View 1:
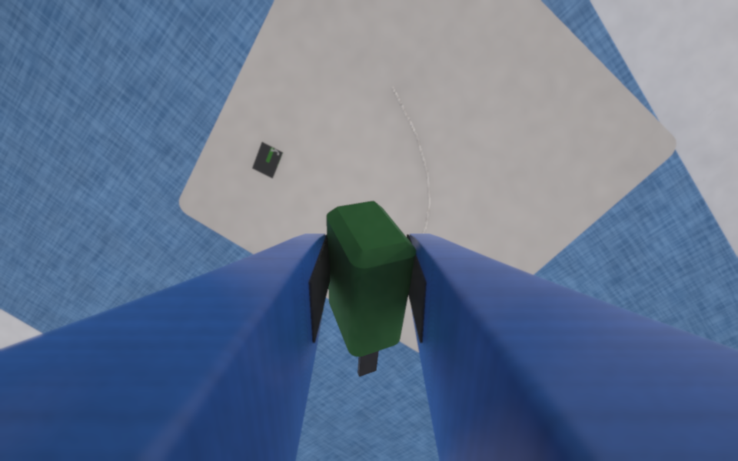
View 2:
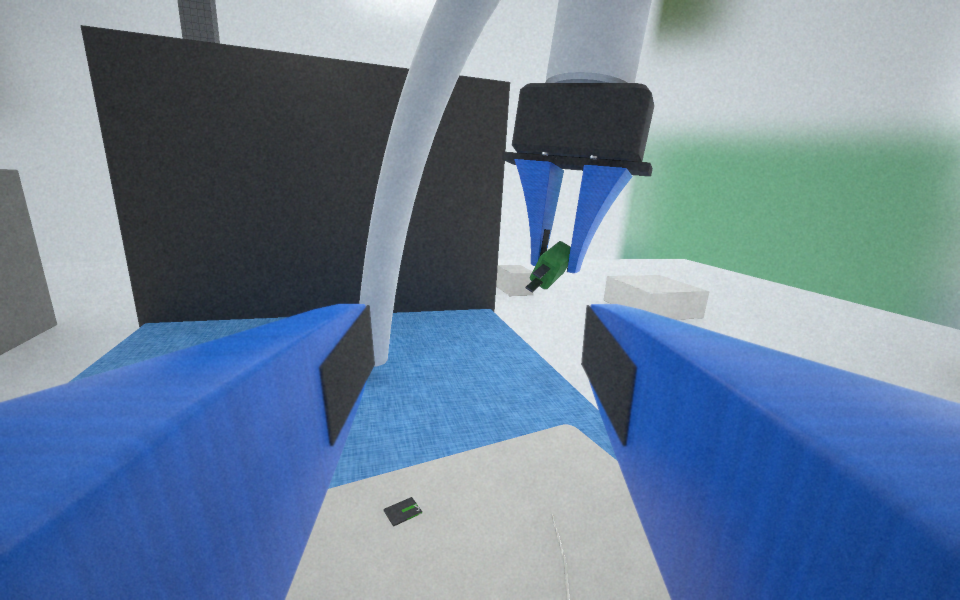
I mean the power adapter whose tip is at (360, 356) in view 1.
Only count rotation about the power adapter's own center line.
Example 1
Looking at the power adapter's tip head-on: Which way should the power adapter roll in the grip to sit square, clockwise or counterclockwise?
counterclockwise
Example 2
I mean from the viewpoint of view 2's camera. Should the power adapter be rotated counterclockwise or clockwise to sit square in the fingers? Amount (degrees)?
counterclockwise, 22°
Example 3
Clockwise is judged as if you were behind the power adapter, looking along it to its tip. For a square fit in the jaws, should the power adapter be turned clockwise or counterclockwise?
clockwise
